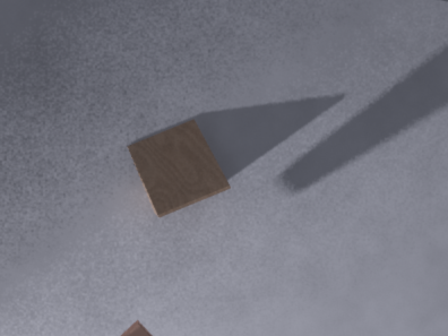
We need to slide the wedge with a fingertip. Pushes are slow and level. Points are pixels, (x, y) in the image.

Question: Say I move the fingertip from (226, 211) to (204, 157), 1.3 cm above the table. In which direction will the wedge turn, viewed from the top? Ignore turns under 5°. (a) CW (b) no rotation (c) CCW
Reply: c
